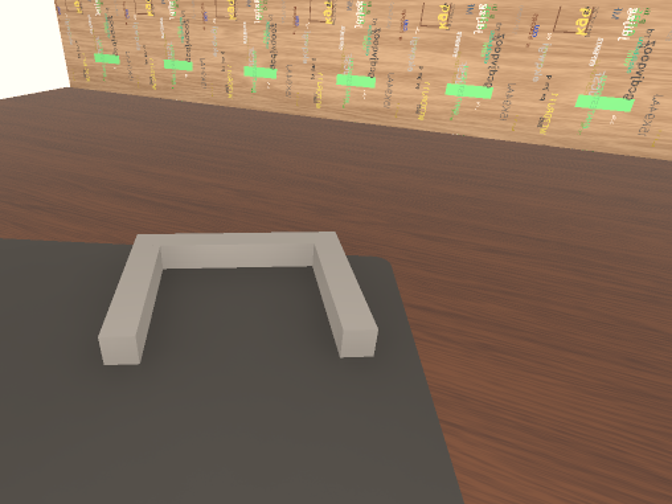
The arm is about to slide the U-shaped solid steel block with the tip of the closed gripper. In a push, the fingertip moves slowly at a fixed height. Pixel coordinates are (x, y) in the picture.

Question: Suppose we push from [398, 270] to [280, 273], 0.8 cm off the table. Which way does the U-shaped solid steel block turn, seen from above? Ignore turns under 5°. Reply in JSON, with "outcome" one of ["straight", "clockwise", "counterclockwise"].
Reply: {"outcome": "straight"}
